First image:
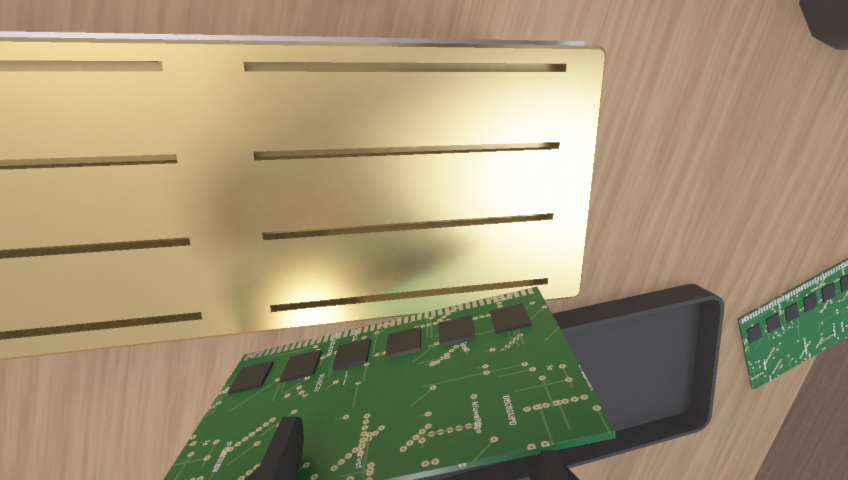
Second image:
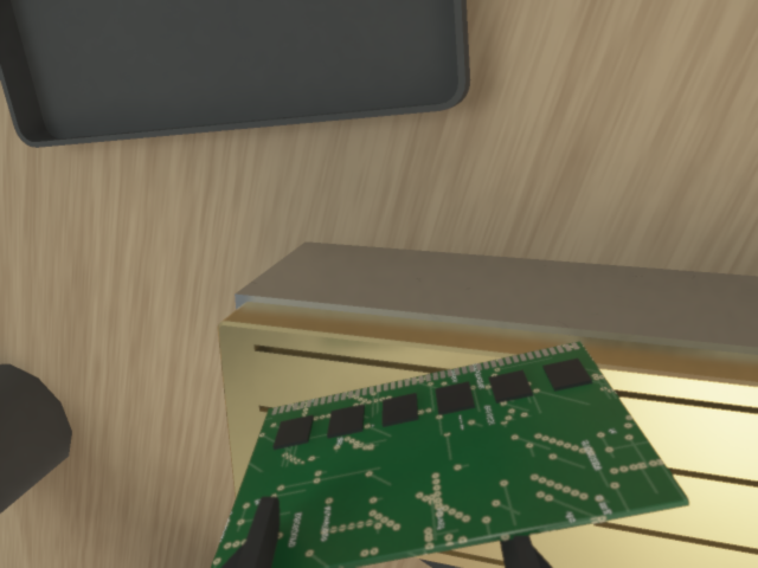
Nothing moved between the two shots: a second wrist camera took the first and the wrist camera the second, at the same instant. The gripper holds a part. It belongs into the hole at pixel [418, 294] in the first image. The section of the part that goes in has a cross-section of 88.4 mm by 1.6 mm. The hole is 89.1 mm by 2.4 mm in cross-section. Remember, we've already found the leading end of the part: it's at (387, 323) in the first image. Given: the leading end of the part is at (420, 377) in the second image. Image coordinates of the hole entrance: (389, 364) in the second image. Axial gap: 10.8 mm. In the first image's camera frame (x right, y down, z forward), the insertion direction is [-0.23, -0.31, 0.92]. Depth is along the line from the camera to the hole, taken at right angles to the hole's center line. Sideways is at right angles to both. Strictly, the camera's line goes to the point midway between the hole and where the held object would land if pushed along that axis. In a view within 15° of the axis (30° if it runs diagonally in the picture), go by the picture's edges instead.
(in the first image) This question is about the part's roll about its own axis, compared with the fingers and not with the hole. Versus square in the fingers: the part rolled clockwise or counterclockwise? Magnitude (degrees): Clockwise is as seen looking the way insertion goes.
14.4° counterclockwise

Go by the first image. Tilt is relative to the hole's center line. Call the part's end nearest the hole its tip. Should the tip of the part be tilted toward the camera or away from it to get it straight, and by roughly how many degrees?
Toward the camera, 4.9°

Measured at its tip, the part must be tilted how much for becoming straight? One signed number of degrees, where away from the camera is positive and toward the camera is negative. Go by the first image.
-4.9°

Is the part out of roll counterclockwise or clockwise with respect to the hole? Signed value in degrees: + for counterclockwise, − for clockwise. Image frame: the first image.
+14.4

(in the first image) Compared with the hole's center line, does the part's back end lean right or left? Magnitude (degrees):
12.5° left

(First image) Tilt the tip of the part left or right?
Left
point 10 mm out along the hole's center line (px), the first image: (425, 307)
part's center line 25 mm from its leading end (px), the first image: (380, 372)
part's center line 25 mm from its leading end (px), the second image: (425, 431)
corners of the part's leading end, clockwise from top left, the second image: (275, 406), (572, 342), (573, 347), (277, 411)
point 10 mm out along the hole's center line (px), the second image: (381, 381)
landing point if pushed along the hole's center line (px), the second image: (427, 359)
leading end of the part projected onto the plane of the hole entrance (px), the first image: (382, 307)

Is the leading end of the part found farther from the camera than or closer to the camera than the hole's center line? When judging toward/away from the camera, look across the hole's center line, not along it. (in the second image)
closer
